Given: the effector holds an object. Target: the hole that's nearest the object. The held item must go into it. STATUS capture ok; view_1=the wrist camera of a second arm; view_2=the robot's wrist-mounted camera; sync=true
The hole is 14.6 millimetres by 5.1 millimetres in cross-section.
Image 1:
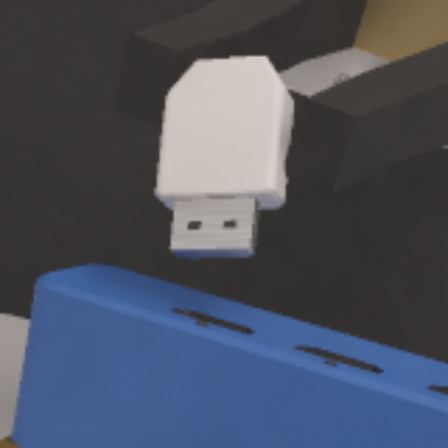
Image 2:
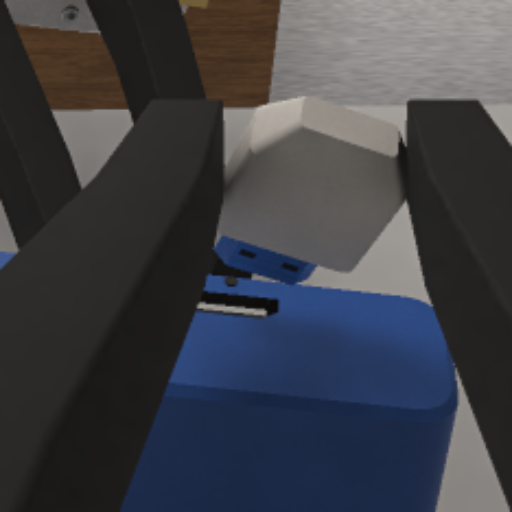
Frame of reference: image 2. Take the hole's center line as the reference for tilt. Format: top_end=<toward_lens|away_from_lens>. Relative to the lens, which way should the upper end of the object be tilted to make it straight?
top_end=away_from_lens
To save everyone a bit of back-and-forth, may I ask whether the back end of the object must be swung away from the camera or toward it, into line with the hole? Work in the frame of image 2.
Away
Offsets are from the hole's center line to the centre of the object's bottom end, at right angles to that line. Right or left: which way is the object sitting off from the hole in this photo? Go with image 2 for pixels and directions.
right
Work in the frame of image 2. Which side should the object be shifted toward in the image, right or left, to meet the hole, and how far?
Left, 4 mm
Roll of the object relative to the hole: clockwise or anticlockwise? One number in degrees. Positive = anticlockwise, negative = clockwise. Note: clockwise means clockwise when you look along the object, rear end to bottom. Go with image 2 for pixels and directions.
0.0
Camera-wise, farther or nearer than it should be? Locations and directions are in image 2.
Nearer
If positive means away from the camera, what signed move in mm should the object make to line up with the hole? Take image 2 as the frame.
+3 mm
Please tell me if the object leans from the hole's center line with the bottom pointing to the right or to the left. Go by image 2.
left
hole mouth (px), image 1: [214, 320]
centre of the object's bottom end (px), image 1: [213, 254]
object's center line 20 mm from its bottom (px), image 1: [225, 138]
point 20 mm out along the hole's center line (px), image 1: [241, 200]
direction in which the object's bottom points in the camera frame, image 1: [-0.11, 0.99, -0.09]
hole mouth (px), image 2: [228, 304]
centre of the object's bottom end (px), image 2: [260, 262]
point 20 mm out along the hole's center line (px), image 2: [242, 184]
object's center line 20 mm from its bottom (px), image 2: [312, 184]
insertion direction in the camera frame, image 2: [-0.12, 0.92, 0.37]
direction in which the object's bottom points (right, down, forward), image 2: [-0.36, 0.64, 0.68]
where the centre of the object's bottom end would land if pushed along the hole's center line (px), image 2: [253, 321]
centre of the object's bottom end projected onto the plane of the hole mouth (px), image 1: [201, 311]
